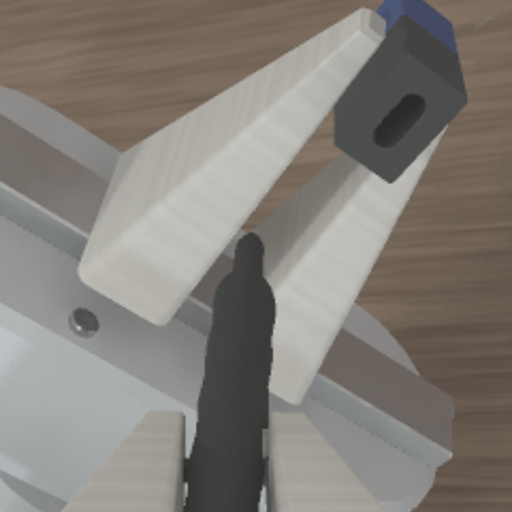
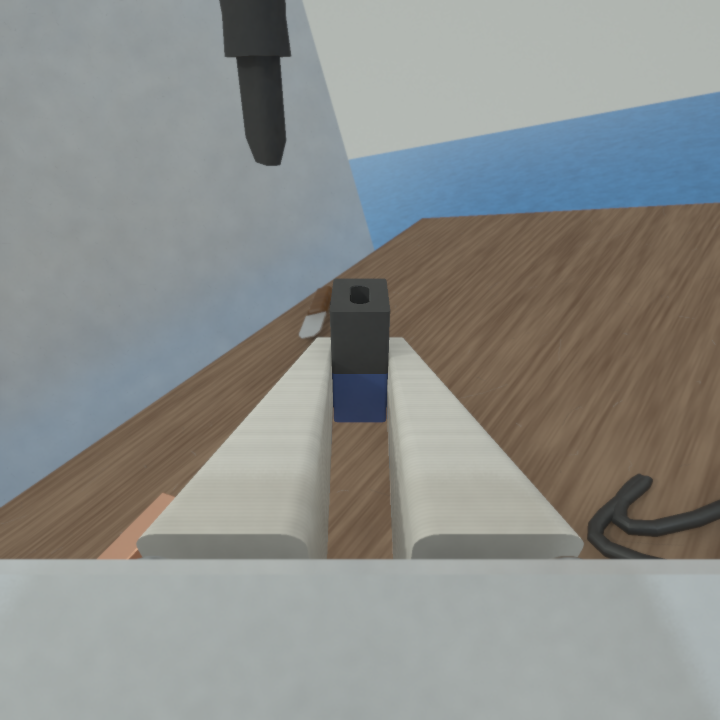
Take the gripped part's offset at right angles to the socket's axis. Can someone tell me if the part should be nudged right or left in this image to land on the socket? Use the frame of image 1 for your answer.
It should be nudged right.
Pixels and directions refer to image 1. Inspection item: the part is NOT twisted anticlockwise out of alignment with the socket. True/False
False
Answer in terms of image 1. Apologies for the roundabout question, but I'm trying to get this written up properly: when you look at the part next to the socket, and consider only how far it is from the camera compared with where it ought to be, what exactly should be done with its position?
Move it closer to the camera
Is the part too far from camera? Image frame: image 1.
Yes
